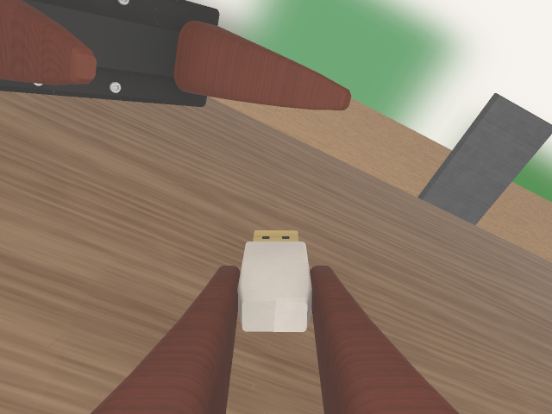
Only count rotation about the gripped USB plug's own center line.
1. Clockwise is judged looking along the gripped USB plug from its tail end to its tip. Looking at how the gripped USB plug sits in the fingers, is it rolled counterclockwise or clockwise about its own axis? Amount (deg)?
0 degrees
